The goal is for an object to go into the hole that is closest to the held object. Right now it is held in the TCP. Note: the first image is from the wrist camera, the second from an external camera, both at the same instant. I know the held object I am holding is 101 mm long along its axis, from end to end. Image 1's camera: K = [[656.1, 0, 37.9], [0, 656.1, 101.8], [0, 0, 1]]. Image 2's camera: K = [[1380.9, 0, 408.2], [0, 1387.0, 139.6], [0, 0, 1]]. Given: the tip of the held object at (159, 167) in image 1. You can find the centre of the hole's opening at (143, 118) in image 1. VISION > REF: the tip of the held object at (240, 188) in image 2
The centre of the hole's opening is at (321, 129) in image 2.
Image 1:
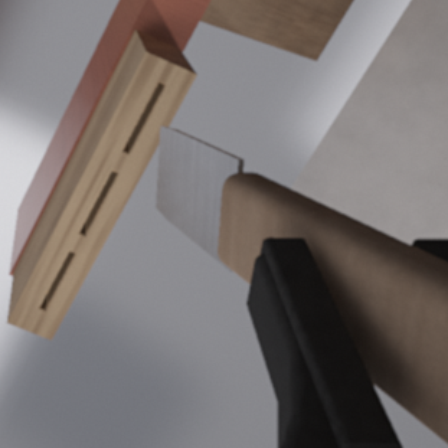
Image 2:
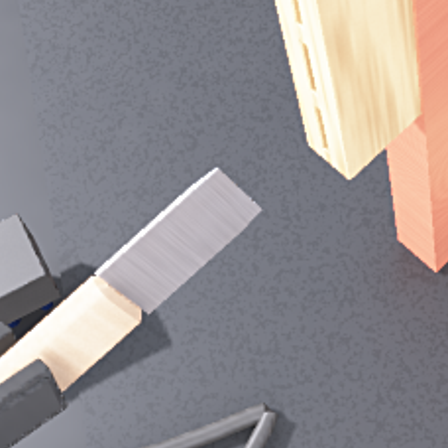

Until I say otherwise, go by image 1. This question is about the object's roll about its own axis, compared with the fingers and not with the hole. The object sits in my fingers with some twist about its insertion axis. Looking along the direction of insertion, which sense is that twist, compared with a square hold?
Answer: Clockwise

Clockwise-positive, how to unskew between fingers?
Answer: -2°

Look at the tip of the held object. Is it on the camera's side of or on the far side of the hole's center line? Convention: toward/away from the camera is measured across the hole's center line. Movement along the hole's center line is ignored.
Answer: Far side

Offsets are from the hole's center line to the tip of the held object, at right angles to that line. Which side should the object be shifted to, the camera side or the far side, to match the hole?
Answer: The camera side, 2.9 mm.

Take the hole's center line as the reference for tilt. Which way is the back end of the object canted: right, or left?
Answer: It's canted right.

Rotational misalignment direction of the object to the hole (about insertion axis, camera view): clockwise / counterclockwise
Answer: counterclockwise

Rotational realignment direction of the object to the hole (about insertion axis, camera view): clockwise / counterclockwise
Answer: clockwise

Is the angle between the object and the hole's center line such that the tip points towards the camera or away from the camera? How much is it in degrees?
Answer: 6° away
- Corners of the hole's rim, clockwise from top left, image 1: (159, 82), (165, 85), (129, 153), (122, 150)
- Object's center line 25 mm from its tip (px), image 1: (204, 195)
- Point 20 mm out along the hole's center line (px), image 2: (264, 181)
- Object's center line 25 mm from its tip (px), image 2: (165, 255)
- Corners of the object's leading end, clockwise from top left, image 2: (218, 167), (260, 207), (261, 209), (219, 169)
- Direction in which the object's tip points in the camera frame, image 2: [0.75, -0.67, 0.02]
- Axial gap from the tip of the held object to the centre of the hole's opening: 26.2 mm
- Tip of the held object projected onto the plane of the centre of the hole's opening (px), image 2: (315, 121)
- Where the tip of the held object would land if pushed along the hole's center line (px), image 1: (146, 127)

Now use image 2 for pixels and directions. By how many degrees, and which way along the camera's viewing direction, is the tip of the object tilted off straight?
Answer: 17° toward the camera
